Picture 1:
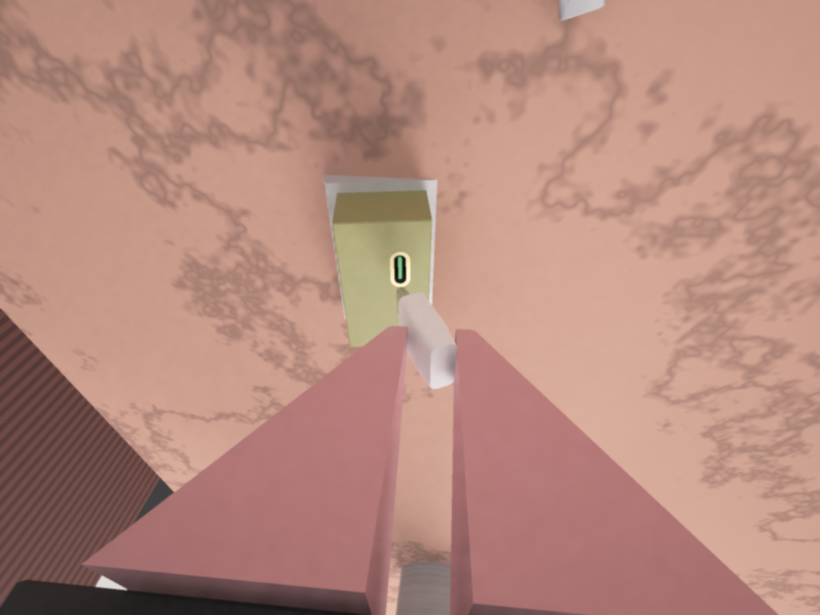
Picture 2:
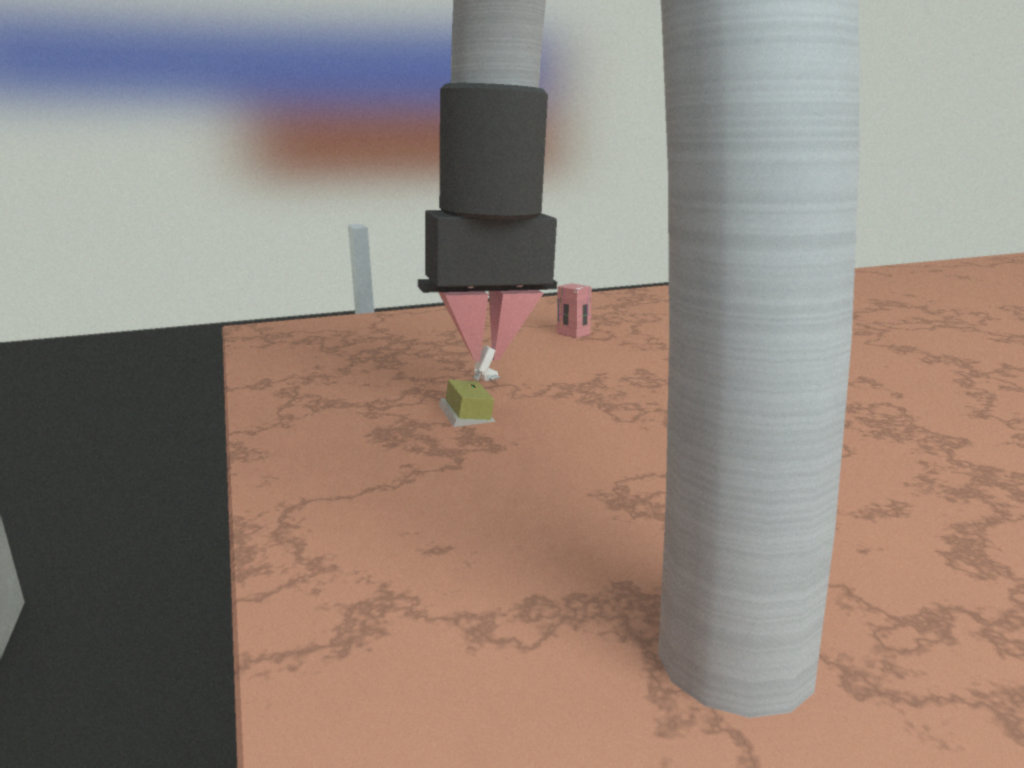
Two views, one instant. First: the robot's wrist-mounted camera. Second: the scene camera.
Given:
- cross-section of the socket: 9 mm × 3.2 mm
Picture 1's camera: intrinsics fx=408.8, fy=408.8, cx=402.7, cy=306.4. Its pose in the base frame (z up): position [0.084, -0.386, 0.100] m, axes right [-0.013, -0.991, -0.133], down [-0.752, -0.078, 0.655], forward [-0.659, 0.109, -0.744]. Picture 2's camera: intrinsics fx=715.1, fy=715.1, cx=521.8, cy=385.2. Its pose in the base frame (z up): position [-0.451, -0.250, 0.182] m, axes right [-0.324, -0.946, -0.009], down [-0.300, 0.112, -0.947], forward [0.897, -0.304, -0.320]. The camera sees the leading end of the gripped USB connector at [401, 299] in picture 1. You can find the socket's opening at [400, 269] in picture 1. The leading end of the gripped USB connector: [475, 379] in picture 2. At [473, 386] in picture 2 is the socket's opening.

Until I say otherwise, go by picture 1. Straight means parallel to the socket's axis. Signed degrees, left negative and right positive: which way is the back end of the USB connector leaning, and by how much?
+18°

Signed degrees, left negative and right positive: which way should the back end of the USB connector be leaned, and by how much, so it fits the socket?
-18°

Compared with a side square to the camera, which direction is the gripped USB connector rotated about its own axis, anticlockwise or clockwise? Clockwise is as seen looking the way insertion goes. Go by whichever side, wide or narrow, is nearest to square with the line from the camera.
clockwise

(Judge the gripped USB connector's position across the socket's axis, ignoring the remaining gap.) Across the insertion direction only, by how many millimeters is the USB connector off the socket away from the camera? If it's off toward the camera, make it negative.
+4 mm

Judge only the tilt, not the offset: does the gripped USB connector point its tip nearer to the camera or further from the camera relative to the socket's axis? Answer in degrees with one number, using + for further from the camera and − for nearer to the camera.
4

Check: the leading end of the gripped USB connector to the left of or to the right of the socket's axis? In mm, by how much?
0 mm

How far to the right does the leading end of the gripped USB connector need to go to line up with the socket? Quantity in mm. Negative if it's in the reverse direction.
0
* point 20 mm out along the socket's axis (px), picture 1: [403, 324]
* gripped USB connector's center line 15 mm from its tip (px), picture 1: [424, 337]
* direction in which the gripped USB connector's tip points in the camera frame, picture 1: [-0.35, -0.56, 0.75]
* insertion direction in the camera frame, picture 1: [-0.04, -0.66, 0.75]
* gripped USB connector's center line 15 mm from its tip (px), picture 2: [484, 360]
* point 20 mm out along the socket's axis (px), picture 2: [477, 359]
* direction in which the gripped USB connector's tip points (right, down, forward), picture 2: [-0.41, 0.91, 0.07]
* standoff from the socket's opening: 7 mm
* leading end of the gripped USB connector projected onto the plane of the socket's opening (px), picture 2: [474, 388]
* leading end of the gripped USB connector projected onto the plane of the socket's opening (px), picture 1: [400, 283]

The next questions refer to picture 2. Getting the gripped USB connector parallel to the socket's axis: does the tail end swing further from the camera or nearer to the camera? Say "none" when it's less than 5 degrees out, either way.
nearer

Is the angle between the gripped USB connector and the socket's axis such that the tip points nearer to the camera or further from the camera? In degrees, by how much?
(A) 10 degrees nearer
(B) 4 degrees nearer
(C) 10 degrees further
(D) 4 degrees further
A
